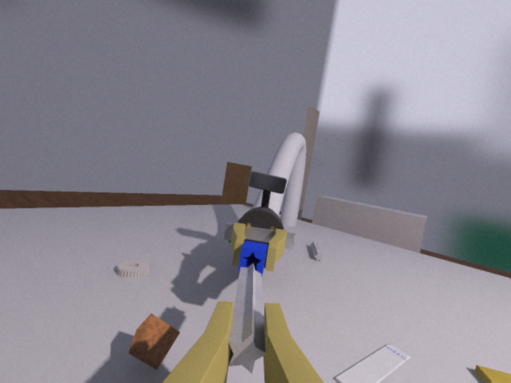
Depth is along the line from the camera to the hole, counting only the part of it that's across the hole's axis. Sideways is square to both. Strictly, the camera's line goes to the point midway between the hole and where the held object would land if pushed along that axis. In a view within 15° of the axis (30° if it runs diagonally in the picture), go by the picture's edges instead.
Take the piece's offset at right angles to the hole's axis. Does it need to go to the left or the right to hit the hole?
left

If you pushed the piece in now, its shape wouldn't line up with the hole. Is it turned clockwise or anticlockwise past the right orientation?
It's turned clockwise past it.

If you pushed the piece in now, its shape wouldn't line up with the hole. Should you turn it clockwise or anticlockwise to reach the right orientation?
Turn it anticlockwise.

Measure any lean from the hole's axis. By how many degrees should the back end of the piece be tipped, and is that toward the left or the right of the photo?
6°, toward the left.
